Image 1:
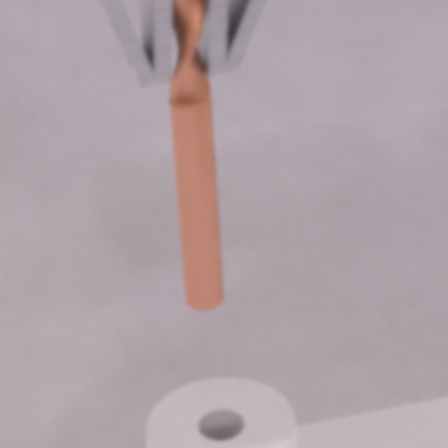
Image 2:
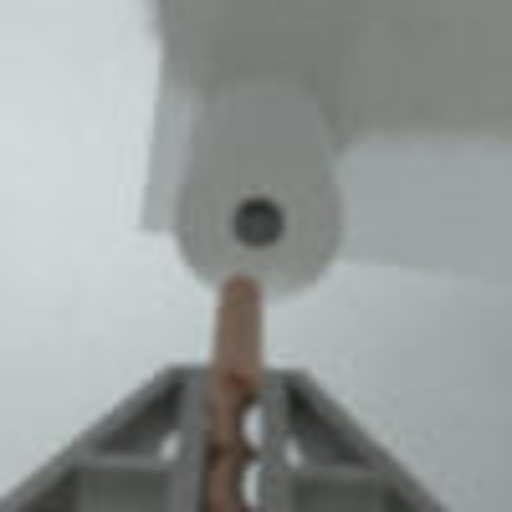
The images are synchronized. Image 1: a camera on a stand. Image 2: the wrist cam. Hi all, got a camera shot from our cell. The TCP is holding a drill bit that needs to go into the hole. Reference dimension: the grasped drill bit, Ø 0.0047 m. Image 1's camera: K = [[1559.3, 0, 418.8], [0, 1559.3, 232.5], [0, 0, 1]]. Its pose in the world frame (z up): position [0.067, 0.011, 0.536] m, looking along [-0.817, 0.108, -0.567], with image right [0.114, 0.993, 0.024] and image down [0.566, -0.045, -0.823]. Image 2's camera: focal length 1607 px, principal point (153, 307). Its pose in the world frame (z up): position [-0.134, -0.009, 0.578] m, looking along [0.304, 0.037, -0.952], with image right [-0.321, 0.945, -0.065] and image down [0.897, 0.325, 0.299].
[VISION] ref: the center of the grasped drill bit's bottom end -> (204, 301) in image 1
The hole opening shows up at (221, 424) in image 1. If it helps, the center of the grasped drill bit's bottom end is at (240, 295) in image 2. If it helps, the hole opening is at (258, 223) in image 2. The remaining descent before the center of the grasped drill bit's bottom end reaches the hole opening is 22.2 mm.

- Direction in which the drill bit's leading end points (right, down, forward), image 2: [0.07, -0.30, 0.95]
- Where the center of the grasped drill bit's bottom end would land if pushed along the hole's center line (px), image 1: (213, 437)
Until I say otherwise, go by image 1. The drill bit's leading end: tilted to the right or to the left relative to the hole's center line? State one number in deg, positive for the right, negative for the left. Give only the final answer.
0
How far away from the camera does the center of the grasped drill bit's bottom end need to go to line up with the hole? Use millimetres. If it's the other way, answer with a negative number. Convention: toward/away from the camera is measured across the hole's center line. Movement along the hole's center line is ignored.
2.3
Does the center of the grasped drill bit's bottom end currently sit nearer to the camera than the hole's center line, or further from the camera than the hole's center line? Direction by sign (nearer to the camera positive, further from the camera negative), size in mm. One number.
2.3
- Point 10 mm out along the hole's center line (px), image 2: (257, 246)
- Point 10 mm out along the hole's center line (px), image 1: (217, 366)
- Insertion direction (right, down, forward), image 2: [0.07, -0.30, 0.95]
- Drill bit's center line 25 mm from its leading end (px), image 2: (235, 378)
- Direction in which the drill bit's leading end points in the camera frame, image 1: [-0.02, 0.82, 0.57]
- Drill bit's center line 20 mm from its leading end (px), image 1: (195, 163)
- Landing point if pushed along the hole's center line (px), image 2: (243, 239)
